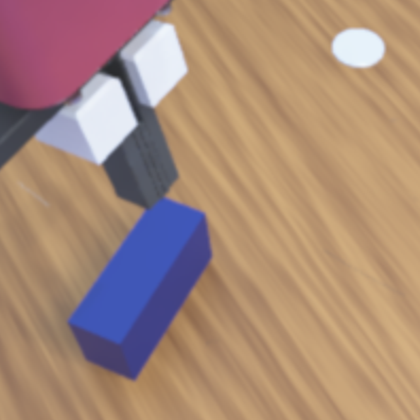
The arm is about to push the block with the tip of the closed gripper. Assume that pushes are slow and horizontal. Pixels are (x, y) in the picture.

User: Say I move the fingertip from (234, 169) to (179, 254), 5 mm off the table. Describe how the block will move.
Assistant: It slides along with almost no turn.
